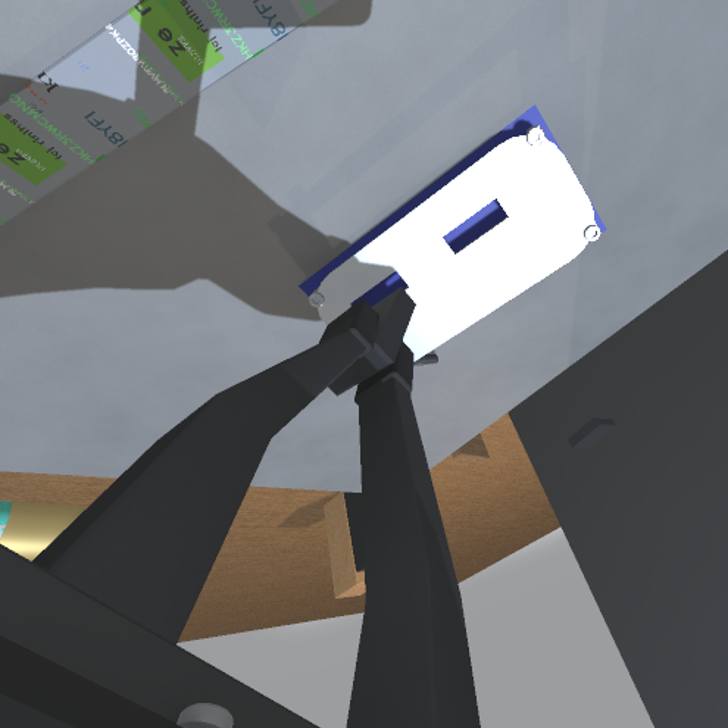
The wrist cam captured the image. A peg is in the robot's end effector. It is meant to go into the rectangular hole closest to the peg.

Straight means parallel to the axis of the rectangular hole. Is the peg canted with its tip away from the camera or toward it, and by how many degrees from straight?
Tip toward the camera, 7°

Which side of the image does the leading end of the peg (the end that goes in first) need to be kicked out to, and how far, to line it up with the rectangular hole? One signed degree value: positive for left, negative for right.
7°

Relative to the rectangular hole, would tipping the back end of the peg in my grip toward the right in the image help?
Yes

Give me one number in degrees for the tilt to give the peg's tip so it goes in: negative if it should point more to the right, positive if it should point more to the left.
+7°

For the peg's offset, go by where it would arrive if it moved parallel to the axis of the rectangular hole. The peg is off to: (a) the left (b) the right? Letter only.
b

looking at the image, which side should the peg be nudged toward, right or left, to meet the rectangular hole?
left
